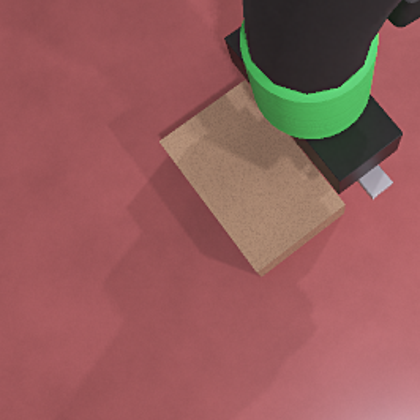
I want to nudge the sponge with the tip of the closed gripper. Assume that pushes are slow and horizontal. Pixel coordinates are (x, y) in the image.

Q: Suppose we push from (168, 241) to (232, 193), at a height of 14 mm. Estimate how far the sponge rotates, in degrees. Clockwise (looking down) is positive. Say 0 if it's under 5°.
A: 0

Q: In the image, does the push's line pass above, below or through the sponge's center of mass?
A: Through it

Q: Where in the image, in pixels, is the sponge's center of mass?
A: (253, 178)
